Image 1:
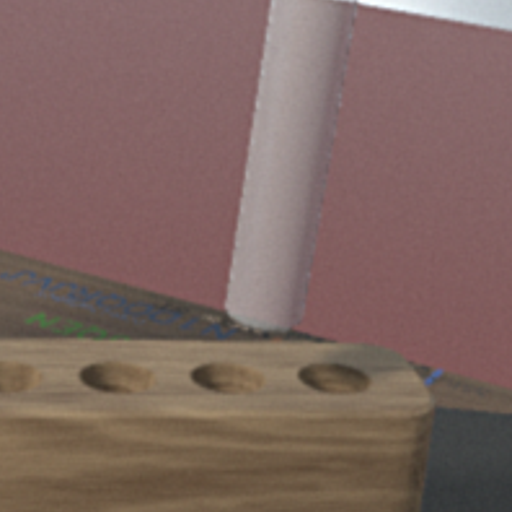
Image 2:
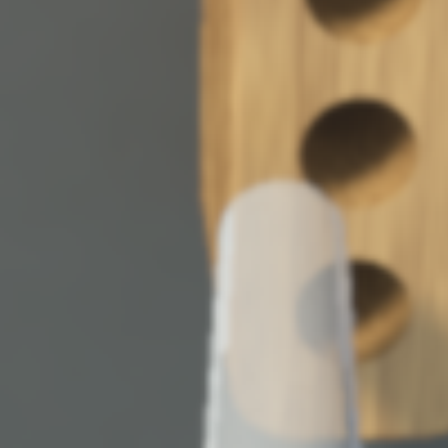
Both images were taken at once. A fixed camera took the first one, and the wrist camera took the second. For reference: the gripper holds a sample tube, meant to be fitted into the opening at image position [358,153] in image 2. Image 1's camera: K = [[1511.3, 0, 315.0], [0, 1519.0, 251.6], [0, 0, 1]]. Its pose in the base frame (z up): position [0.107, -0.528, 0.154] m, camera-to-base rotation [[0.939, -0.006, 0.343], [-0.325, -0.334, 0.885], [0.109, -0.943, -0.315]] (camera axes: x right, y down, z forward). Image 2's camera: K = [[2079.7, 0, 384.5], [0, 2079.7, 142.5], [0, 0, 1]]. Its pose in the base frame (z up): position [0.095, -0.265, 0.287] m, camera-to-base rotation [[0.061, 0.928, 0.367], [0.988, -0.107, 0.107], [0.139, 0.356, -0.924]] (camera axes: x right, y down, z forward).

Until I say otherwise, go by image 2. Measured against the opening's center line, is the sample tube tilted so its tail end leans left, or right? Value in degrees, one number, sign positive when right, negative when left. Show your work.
Tip at (282, 234)
30 mm back along its center line: (283, 344)
If it were straight, that would be at (307, 337)
The difference has a component of 25.0 px left
At about 8.66 px/mm, that's 25.0 / 8.66 = 2.9 mm
Its tail end leans asin(2.9 / 30) = 6° that way, so its tip points right
Answer: -6
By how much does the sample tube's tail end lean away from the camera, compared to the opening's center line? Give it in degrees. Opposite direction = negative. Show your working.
If it were straight, the sample tube would be seen about 24° from end-on
It's seen about 25° from end-on
Its tail end leans 25 - 24 = 1° farther from the camera, so its tip points closer to the camera
Answer: 1
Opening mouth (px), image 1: (228, 377)
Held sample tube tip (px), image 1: (263, 315)
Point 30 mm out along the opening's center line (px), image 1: (240, 247)
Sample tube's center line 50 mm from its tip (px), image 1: (301, 85)
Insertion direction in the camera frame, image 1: [-0.11, 0.94, 0.32]
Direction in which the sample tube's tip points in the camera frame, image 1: [-0.16, 0.91, 0.39]
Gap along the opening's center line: 19.5 mm
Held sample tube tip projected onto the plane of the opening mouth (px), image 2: (269, 178)
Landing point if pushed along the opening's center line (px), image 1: (254, 401)
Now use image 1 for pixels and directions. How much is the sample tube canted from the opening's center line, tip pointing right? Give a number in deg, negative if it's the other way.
-3
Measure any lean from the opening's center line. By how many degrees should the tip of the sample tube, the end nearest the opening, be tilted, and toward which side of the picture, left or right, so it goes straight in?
3° to the right
